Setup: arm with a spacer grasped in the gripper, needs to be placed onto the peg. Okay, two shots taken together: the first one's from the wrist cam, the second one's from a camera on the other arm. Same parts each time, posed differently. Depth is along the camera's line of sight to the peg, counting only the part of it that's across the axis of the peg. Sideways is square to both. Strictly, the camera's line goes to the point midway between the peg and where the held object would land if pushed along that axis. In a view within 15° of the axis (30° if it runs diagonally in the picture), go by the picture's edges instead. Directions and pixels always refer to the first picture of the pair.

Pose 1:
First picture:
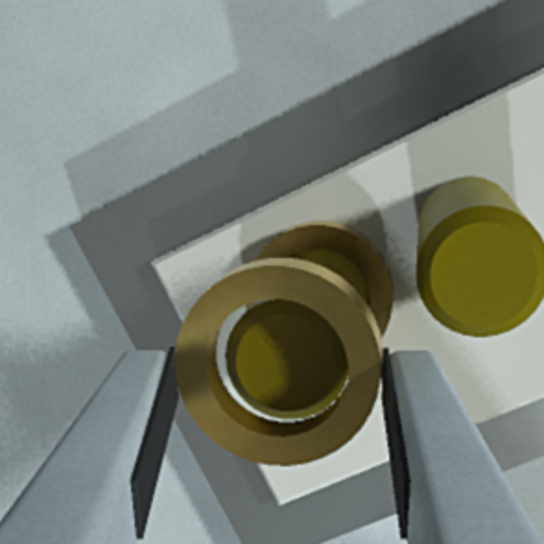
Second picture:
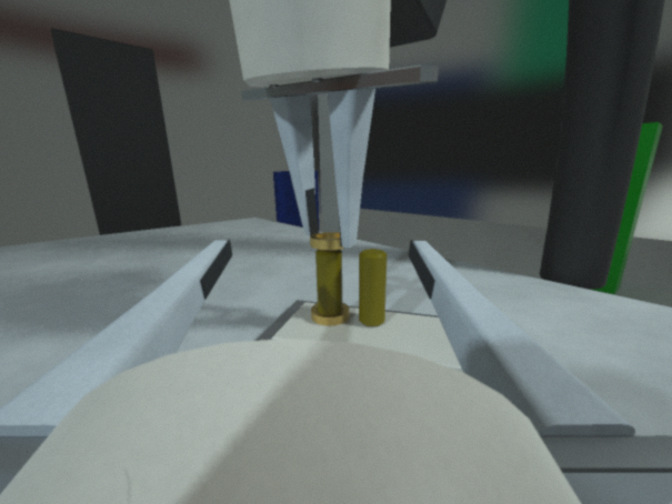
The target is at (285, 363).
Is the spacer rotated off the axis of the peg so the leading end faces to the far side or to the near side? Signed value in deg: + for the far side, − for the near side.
0
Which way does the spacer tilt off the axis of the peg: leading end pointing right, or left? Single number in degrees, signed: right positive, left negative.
0

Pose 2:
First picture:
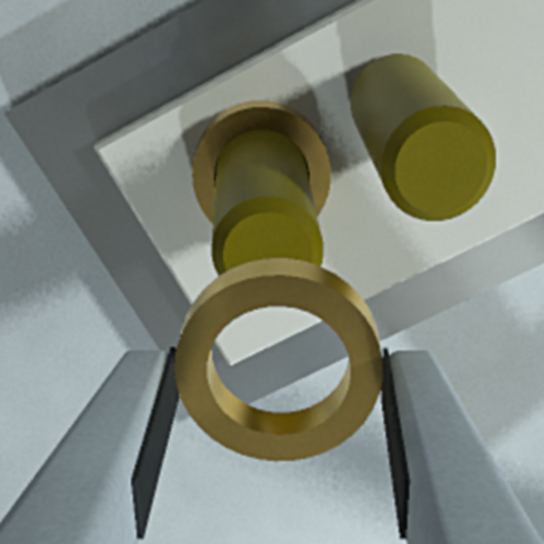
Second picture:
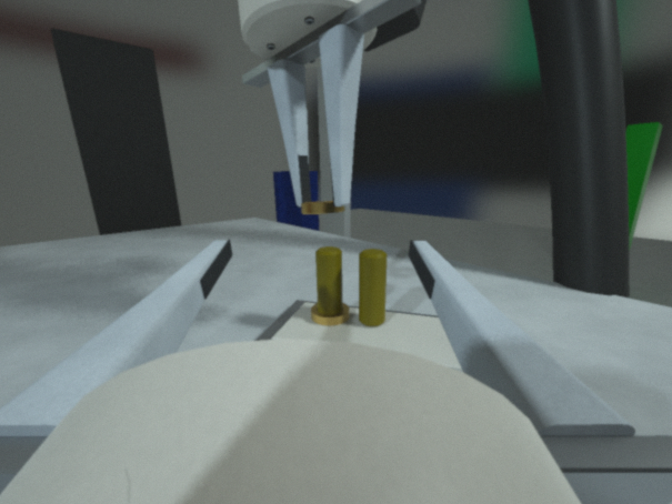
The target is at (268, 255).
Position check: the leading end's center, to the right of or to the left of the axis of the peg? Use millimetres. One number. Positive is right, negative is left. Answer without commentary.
1
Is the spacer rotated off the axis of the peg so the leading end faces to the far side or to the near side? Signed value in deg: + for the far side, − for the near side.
1
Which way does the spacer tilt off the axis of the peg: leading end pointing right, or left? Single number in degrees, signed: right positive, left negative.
4

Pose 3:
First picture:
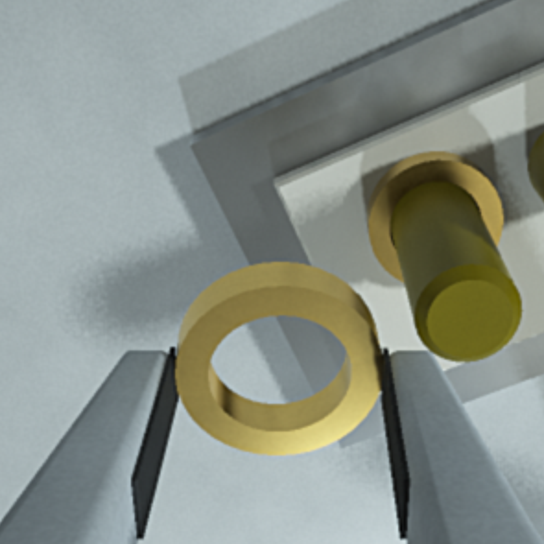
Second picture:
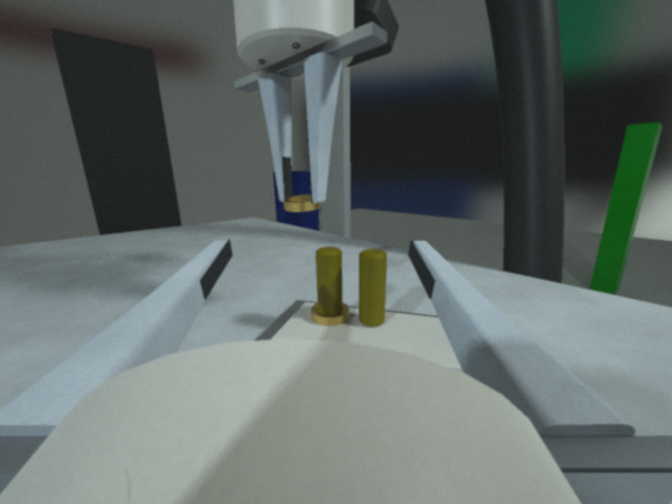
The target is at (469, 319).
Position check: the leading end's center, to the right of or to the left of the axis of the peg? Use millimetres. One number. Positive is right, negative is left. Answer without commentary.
-30
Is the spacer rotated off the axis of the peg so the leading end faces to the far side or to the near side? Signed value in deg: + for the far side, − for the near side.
-7
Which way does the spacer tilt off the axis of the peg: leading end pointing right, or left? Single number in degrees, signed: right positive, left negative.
-2
